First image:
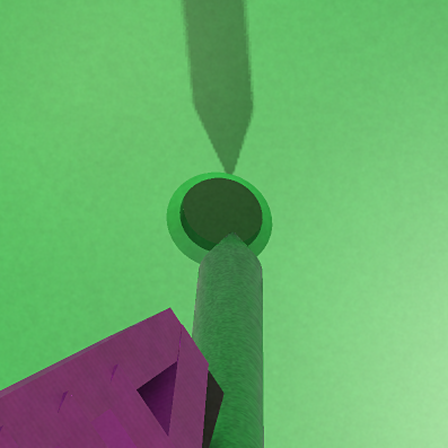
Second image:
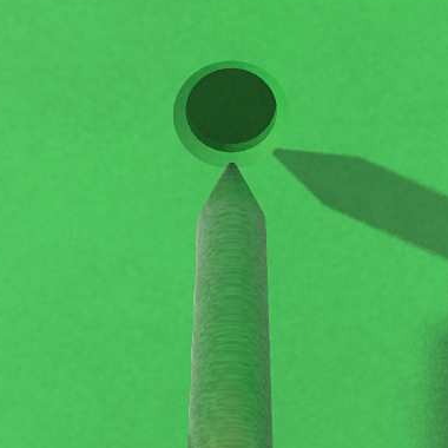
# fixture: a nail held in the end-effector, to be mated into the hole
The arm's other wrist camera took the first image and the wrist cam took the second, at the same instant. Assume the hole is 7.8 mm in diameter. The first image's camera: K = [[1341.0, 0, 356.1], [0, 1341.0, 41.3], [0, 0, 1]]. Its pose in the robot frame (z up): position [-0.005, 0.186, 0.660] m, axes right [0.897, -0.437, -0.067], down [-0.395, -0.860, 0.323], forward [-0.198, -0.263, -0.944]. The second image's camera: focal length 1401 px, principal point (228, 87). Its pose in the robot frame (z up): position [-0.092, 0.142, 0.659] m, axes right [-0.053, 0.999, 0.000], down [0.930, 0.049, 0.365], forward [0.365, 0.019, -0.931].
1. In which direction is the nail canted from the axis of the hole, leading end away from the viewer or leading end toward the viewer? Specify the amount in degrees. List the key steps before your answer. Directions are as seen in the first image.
If it were straight, the nail would be seen about 29° from end-on
It's seen about 23° from end-on
Its back end leans 29 - 23 = 6° toward the viewer, so its leading end points away from the viewer
Final answer: Away, 6°
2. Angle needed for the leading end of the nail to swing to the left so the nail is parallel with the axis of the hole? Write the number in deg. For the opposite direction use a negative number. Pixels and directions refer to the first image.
-6
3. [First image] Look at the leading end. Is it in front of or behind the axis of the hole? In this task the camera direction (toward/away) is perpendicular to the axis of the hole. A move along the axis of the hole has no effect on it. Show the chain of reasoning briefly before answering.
The first image: leading end at (232, 236), hole at (219, 221)
The second image: leading end at (231, 166), hole at (231, 115)
Let g be the gap along the axis, d the offset away from the first image's camera, and s the offset to the right in the first image
s ≈ 1.5 mm
In the first image it looks 0.9 mm out along the axis: 0.47 g + 0.88 d - 0.01 s = 0.9
In the second image it looks 4.1 mm out along the axis: 0.38 g - 0.69 d + 0.61 s = 4.1
Solving: g = 5.2 mm, d = -1.7 mm
Final answer: In front
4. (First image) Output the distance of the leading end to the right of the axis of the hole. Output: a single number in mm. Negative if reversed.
1.5
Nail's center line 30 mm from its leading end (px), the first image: (223, 414)
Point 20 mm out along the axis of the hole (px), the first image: (177, 336)
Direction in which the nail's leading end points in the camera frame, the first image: [-0.07, -0.25, 0.96]
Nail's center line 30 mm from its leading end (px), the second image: (230, 431)
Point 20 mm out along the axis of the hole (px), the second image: (231, 224)
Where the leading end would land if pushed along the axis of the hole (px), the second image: (231, 141)
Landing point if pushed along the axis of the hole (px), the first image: (240, 210)
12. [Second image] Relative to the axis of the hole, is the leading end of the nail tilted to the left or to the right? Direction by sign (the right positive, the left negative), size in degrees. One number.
0
